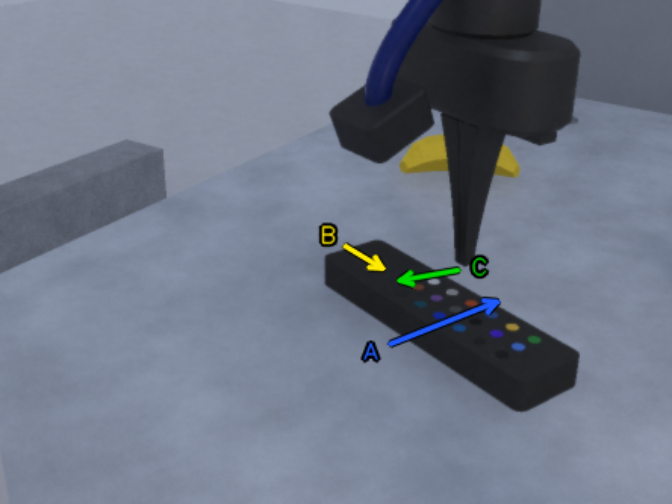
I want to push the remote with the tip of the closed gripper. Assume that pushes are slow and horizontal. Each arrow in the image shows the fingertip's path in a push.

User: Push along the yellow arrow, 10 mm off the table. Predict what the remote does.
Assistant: It slides along with almost no turn.
